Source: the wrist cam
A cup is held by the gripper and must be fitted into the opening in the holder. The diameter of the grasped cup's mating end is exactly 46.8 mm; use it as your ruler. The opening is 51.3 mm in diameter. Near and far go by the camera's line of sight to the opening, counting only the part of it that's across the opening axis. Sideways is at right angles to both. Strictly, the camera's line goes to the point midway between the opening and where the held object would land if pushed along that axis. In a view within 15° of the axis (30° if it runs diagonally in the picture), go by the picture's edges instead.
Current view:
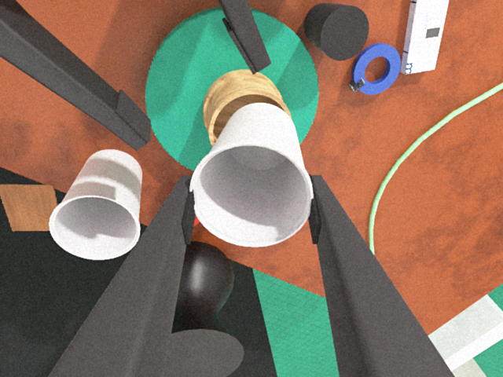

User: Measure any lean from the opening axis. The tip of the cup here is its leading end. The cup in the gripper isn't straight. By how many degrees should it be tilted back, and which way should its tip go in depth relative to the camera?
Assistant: 8.8°, tip toward the camera
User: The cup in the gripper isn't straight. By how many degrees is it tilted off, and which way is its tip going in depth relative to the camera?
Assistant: 8.8°, tip away from the camera
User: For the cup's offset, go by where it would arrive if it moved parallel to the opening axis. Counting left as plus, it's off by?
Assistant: -4 mm
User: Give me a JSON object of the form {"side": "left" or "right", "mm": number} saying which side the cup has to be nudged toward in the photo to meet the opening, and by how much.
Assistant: {"side": "left", "mm": 4}
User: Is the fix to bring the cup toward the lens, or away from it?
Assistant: Toward the lens, 3 mm.
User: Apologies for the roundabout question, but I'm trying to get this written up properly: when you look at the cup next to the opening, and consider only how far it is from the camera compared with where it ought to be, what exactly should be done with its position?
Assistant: Move it closer to the camera
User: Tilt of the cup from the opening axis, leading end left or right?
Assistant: right
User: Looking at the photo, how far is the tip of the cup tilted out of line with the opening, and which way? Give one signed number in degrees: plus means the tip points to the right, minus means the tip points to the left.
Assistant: 12.2°
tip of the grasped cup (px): (260, 138)
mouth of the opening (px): (251, 131)
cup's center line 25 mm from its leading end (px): (257, 154)
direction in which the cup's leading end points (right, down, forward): [0.08, -0.51, 0.86]
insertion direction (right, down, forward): [-0.17, -0.55, 0.81]
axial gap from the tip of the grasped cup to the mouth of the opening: 8 mm
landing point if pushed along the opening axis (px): (257, 133)
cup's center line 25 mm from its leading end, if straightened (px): (268, 156)
